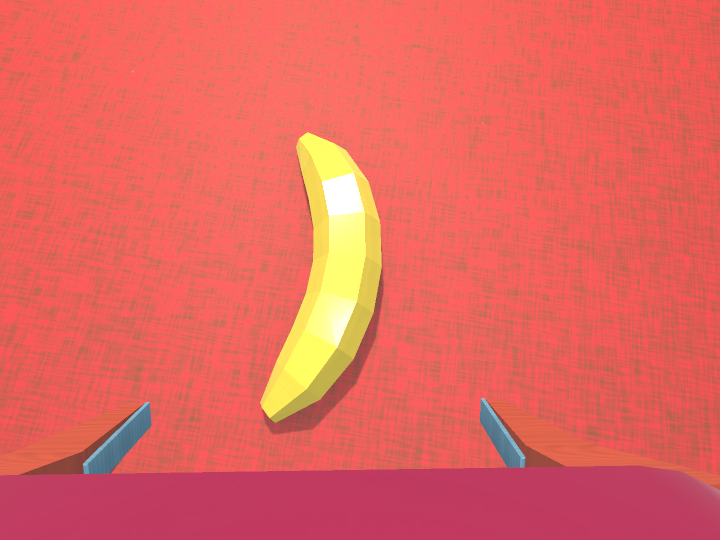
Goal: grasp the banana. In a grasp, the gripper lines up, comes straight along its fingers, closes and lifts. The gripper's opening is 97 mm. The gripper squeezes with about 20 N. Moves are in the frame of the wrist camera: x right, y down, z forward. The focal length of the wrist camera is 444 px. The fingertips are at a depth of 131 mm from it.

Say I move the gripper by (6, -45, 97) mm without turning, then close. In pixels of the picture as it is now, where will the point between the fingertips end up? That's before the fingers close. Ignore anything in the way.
(346, 264)

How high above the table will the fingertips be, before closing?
9 mm

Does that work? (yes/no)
yes

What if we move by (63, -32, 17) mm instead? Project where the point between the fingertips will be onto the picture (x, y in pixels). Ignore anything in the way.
(511, 298)

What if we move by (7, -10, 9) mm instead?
(342, 370)

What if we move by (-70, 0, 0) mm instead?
(80, 411)

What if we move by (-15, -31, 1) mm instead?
(267, 306)
